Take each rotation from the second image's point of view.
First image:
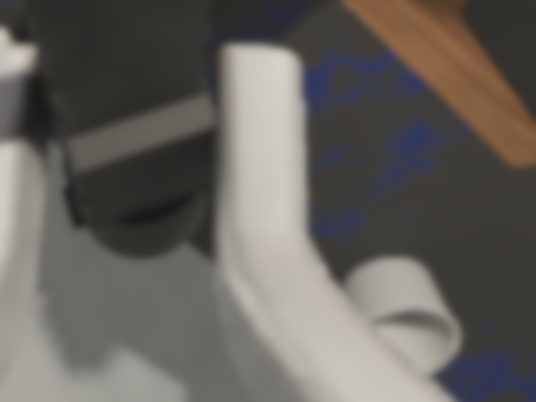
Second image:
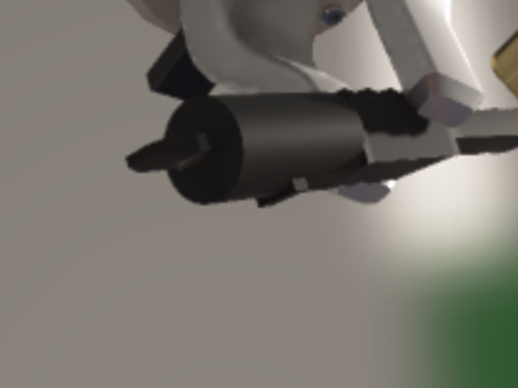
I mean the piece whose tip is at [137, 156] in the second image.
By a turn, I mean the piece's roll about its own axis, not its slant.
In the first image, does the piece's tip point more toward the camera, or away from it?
Away

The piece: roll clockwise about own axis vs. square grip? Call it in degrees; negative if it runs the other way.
20
